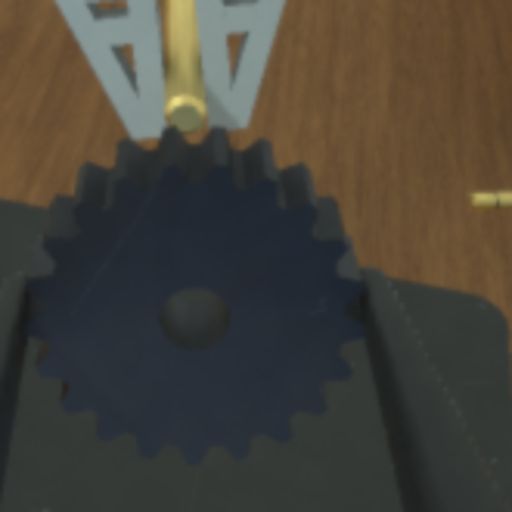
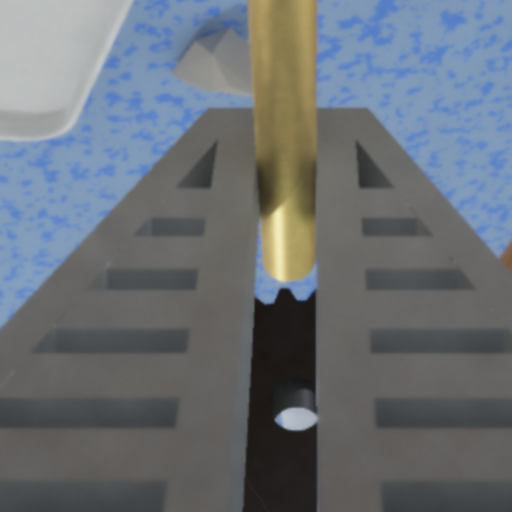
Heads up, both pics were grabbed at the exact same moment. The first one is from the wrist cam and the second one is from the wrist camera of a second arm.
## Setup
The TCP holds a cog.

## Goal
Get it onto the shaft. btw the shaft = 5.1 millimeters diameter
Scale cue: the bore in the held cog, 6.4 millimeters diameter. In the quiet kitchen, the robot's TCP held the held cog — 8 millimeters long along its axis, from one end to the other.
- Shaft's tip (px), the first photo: [185, 117]
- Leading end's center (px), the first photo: [193, 272]
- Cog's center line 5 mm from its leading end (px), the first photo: [194, 302]
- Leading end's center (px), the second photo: [296, 403]
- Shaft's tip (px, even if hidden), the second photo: [289, 262]
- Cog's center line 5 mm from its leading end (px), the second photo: [296, 422]
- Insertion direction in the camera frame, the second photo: [0.00, -0.73, -0.69]
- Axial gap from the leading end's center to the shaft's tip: 31.6 mm
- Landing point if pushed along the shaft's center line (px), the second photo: [293, 251]
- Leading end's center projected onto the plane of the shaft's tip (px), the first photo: [189, 126]

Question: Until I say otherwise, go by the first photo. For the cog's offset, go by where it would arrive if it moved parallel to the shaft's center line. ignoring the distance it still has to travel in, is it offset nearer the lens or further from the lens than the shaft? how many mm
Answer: further from the lens, 1.2 mm

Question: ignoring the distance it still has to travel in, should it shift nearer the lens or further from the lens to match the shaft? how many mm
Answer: nearer the lens, 1.2 mm
